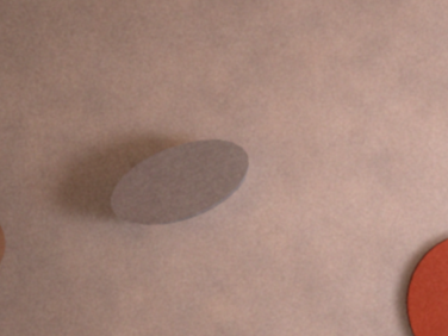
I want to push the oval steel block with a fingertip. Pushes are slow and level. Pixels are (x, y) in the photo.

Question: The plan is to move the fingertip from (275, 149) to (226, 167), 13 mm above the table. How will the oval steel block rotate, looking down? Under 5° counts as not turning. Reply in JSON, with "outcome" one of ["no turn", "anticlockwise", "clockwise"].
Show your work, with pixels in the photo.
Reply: In the photo, it goes mostly left.
The center of mass is at (182, 183).
The push's line passes through the center of mass.
Pushing left, through the center of mass, slides it with almost no turn.
Answer: {"outcome": "no turn"}
